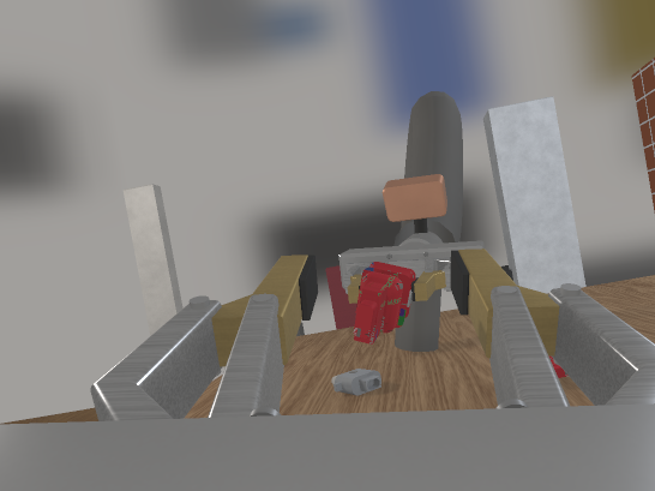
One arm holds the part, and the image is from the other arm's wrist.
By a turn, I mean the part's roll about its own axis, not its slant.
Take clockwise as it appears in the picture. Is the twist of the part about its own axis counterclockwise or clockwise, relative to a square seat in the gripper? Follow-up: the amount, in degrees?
16° clockwise
